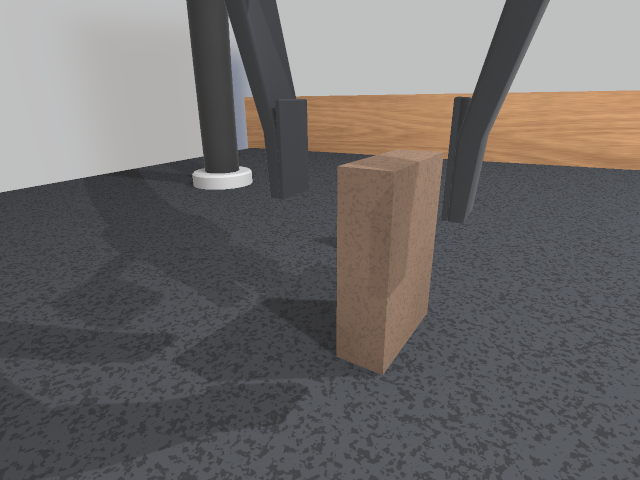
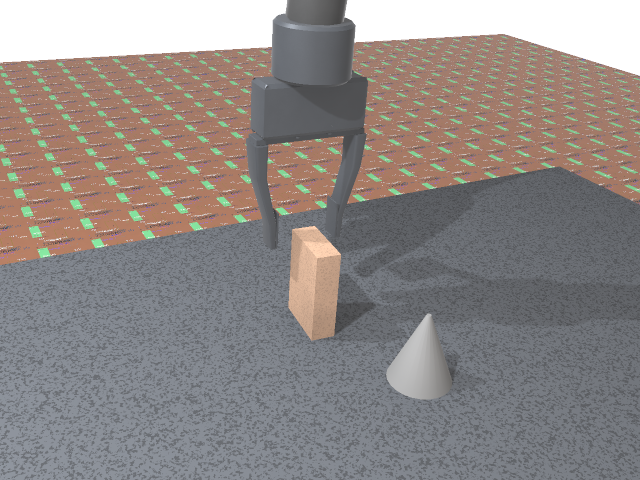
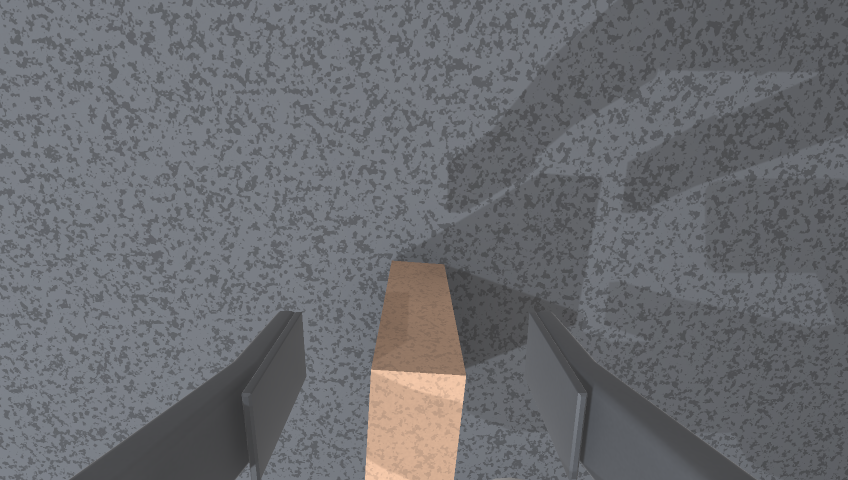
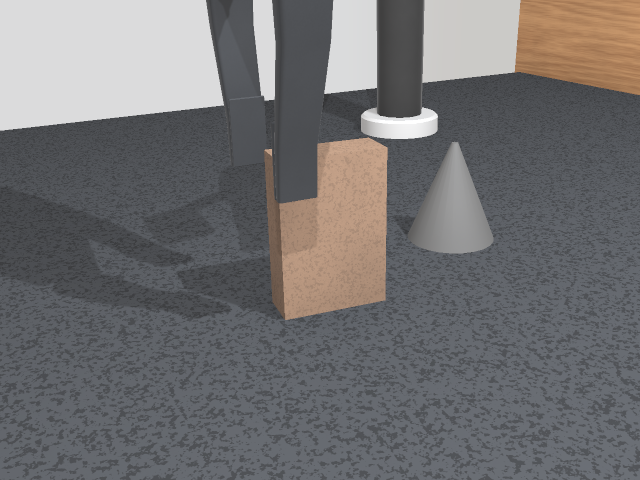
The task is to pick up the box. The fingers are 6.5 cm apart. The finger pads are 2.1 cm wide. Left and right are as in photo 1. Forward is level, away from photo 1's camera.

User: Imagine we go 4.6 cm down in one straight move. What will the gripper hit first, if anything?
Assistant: Nothing
